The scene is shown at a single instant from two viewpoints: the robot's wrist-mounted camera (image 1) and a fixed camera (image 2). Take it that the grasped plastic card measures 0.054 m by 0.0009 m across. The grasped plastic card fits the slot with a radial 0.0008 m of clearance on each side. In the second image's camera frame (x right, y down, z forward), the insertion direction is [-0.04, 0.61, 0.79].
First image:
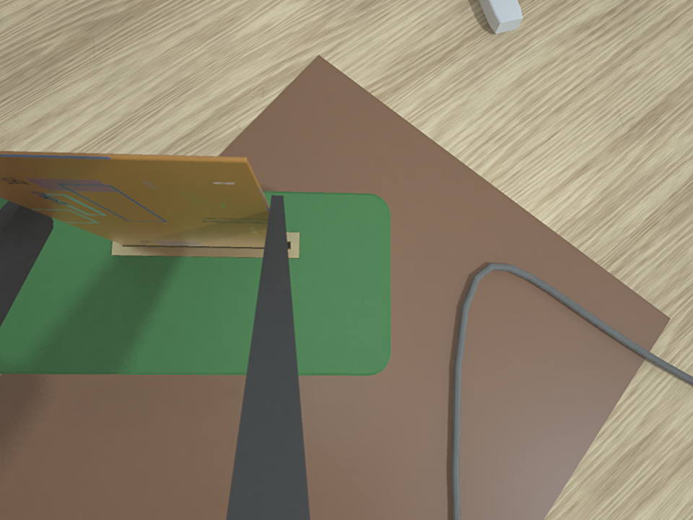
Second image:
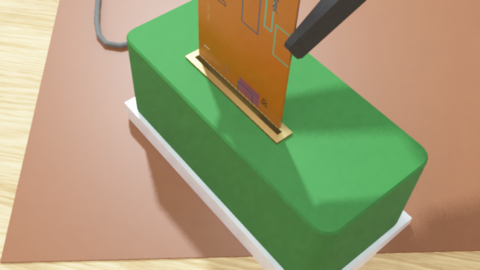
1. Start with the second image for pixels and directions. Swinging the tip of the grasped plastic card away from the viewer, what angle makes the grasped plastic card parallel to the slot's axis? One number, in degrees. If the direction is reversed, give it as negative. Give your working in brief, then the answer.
Tip at (237, 89)
30 mm back along its center line: (240, 37)
If it were straight, that would be at (240, 37)
The difference has a component of 0.0 px toward the viewer
At about 1.78 px/mm, that's 0.0 / 1.78 = 0.0 mm
Its tail end leans asin(0.0 / 30) = 0° that way
Final answer: 0

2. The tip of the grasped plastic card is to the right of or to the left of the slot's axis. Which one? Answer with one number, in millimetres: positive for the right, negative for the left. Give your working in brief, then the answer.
Tip at (237, 89), slot at (236, 92)
Gap along the axis ≈ 1.3 mm
Pushed straight in, it lands at (237, 91)
Its miss has a component of 1.2 px to the right
Scale that way ≈ 2.33 px/mm
Offset = 1.2 / 2.33 = 0.5 mm
Final answer: +0.5
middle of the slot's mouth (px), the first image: (206, 243)
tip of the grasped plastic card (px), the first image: (205, 245)
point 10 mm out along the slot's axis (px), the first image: (199, 238)
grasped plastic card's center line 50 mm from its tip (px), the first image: (152, 209)
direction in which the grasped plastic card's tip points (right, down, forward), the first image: [-0.05, 0.13, 0.99]
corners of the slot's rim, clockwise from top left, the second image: (195, 57), (199, 54), (282, 131), (277, 134)
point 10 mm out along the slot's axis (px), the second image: (237, 76)
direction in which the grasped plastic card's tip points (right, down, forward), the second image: [-0.04, 0.61, 0.79]
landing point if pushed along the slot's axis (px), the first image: (206, 245)
